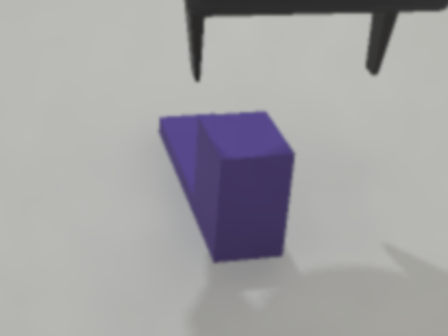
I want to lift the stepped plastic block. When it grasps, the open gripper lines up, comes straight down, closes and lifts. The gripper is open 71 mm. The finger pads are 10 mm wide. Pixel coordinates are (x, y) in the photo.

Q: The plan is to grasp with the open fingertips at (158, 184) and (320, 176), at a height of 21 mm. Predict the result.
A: It's held firmly, and lifts cleanly.
